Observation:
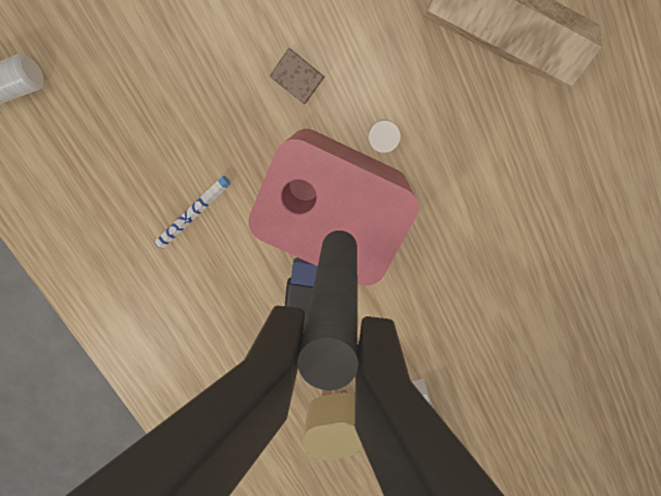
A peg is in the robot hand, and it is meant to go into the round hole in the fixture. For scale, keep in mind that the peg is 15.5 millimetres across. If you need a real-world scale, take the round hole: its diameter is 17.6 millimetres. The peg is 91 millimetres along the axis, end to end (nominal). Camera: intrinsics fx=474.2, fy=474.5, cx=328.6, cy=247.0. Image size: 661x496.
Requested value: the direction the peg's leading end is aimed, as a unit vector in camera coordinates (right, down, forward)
[0.05, -0.33, 0.94]
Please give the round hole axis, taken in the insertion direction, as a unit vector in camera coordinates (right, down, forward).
[0.06, -0.33, 0.94]
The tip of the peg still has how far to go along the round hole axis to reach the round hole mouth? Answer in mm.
Can't tell exactly from nearly end-on: probably 22 to 47 mm. A look from the side would help.
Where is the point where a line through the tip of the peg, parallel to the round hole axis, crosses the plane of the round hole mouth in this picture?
(342, 224)
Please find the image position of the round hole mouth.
(298, 197)
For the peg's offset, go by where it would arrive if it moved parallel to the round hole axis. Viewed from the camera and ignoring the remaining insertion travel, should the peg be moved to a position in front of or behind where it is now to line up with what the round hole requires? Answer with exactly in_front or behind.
in_front
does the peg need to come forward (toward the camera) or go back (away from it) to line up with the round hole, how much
forward, 6.8 mm
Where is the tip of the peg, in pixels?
(339, 247)
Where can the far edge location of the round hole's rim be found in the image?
(294, 213)
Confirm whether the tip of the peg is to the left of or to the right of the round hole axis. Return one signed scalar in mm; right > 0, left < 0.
24.9
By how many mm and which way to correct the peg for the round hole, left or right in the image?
24.9 mm left
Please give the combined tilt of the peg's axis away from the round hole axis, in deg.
0
